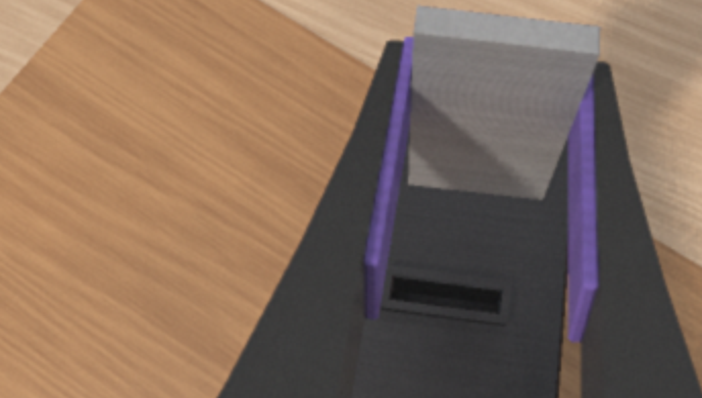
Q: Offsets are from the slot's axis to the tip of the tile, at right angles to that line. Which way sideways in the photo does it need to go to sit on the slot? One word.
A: left
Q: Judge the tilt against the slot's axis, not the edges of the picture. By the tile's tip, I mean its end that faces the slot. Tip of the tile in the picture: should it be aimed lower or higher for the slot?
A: higher
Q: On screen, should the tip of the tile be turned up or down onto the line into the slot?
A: up
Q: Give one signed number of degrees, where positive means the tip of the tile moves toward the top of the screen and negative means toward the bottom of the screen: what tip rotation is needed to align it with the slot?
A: 5
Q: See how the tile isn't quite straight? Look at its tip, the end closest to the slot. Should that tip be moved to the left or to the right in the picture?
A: Right
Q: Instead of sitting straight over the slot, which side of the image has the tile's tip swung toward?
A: Left
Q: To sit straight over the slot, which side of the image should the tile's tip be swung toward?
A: Right
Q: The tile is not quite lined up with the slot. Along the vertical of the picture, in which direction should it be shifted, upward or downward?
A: Downward
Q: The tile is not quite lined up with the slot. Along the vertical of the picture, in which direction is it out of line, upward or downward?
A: Upward
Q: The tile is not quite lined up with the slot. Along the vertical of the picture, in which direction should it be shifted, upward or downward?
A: Downward
